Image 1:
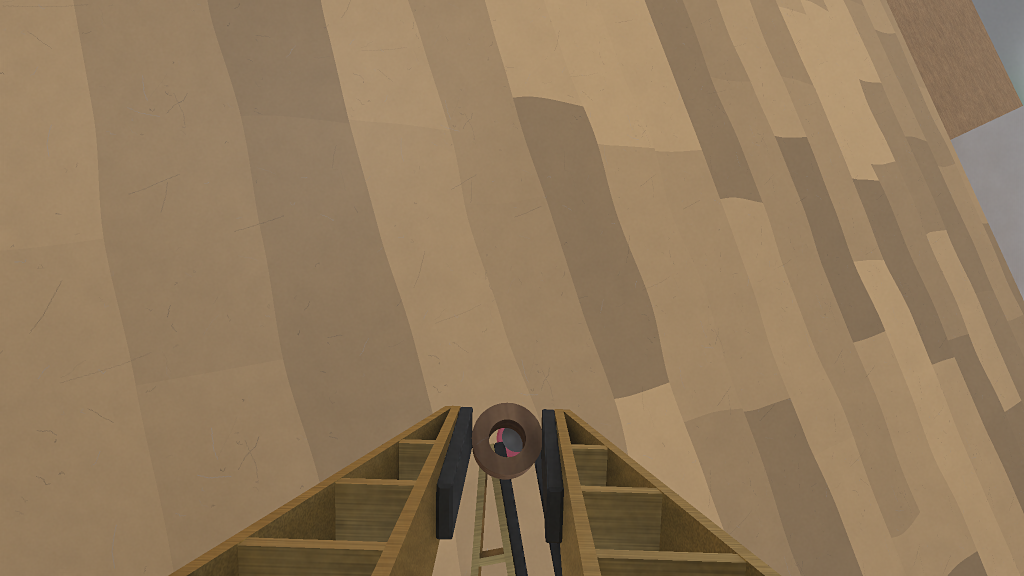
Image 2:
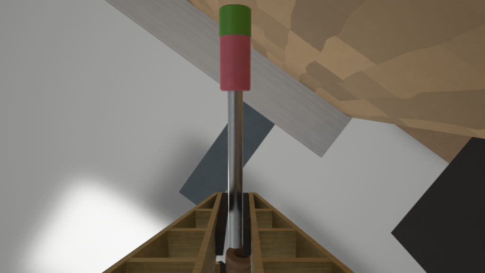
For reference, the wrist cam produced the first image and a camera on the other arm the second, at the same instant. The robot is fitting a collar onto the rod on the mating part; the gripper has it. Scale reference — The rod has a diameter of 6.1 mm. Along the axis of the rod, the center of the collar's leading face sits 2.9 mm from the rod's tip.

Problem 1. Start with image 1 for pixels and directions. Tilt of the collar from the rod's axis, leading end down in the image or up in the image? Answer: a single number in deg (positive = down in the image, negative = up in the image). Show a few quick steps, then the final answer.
Leading end at [505, 445]
10 mm back along its center line: [507, 438]
If it were straight, that would be at [504, 445]
The difference has a component of 7.4 px up in the image
At about 5.49 px/mm, that's 7.4 / 5.49 = 1.3 mm
Its rear end leans asin(1.3 / 10) = 7° that way, so its leading end points down in the image
=> 7
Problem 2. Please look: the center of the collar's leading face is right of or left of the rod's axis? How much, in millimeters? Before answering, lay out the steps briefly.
Leading end at [505, 445], rod at [516, 436]
Gap along the axis ≈ 2.9 mm
Pushed straight on, it lands at [505, 445]
Its miss has a component of 11.3 px left
Scale that way ≈ 4.86 px/mm
Offset = 11.3 / 4.86 = 2.3 mm
=> 2.3 mm left
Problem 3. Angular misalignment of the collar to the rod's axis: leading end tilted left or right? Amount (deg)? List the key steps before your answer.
Leading end at [505, 445]
10 mm back along its center line: [507, 438]
If it were straight, that would be at [504, 445]
The difference has a component of 3.0 px right
At about 5.35 px/mm, that's 3.0 / 5.35 = 0.6 mm
Its rear end leans asin(0.6 / 10) = 3° that way, so its leading end points left
=> 3° left
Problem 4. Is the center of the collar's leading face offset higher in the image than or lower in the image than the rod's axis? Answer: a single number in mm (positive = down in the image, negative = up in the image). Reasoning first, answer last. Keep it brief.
Leading end at [505, 445], rod at [516, 436]
Gap along the axis ≈ 2.9 mm
Pushed straight on, it lands at [505, 445]
Its miss has a component of 8.4 px down in the image
Scale that way ≈ 4.99 px/mm
Offset = 8.4 / 4.99 = 1.7 mm
=> 1.7
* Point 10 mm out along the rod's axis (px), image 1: [516, 436]
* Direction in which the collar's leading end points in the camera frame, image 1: [-0.05, 0.35, 0.93]
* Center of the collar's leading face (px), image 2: [241, 253]
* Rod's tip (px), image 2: [235, 245]
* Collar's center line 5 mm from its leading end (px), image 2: [240, 263]
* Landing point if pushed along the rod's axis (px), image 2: [241, 246]
